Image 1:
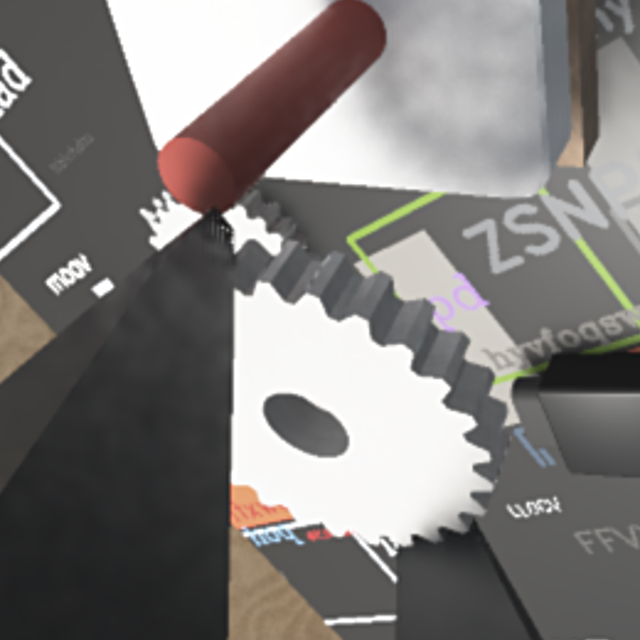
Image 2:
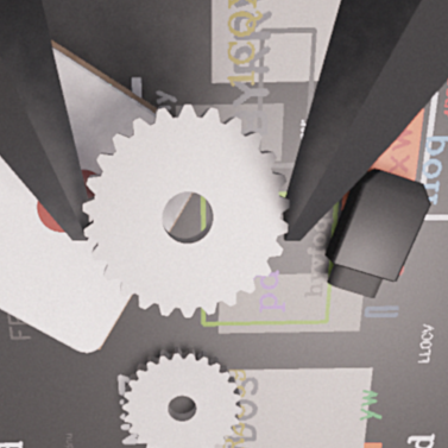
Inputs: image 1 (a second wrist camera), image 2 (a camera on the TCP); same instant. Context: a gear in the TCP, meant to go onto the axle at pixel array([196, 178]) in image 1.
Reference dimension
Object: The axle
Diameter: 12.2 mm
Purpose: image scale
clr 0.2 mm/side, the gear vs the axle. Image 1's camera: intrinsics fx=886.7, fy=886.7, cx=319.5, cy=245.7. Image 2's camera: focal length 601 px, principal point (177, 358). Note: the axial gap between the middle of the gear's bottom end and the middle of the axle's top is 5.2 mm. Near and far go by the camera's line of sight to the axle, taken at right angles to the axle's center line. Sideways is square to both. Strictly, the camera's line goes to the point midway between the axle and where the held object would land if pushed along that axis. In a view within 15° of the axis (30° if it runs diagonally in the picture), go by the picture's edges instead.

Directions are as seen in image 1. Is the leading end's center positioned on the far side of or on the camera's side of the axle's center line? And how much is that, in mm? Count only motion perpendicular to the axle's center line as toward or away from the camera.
8.9 mm to the far side
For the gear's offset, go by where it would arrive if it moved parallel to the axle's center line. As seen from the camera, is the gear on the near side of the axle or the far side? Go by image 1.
far
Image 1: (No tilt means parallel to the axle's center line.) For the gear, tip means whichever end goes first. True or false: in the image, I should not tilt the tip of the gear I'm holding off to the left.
True
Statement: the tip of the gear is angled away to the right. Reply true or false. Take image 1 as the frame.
false
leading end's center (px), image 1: (329, 383)
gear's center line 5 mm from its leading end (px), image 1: (313, 410)
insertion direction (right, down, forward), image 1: [0.46, -0.57, 0.69]
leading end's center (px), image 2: (185, 213)
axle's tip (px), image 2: (59, 209)
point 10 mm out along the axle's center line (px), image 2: (52, 215)
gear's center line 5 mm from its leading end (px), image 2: (186, 216)
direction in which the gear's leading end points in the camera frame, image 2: [-0.08, -0.38, 0.92]
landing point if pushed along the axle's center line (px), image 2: (184, 210)
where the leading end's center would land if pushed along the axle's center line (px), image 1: (345, 358)
